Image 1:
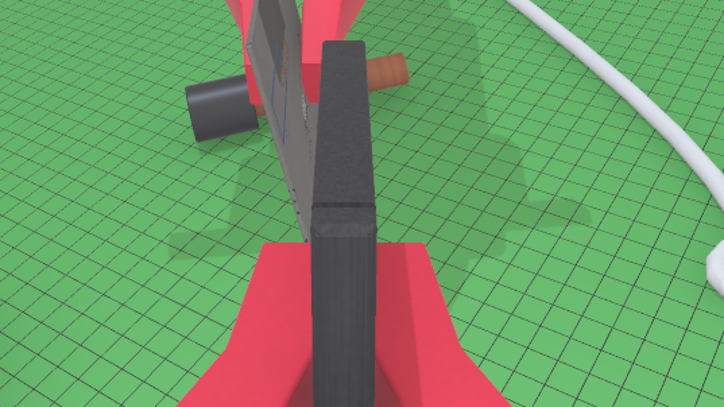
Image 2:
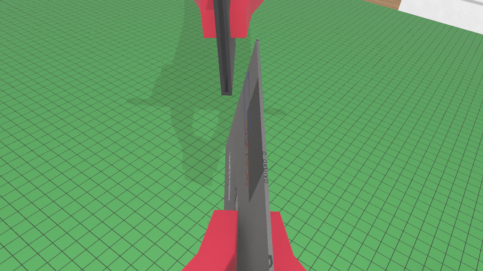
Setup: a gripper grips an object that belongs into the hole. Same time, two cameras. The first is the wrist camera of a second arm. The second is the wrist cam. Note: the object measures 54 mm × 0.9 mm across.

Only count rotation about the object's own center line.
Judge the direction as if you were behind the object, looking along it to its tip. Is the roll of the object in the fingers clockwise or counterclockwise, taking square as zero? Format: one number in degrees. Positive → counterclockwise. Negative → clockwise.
-12
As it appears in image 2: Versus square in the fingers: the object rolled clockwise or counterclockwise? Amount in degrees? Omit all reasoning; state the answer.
12° clockwise
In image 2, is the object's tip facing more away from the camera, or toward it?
Away
